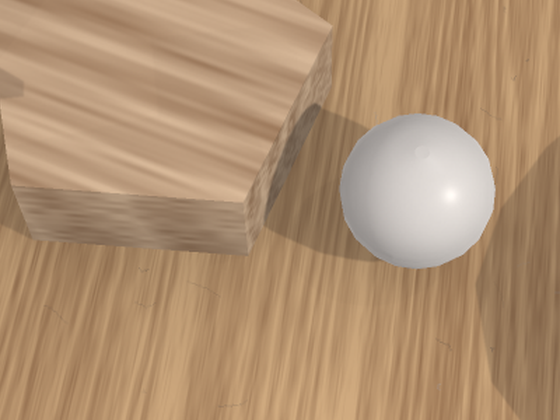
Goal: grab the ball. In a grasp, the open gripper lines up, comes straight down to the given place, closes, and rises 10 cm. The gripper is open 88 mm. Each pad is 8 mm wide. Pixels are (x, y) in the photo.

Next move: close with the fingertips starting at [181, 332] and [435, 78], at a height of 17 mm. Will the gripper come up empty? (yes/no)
yes
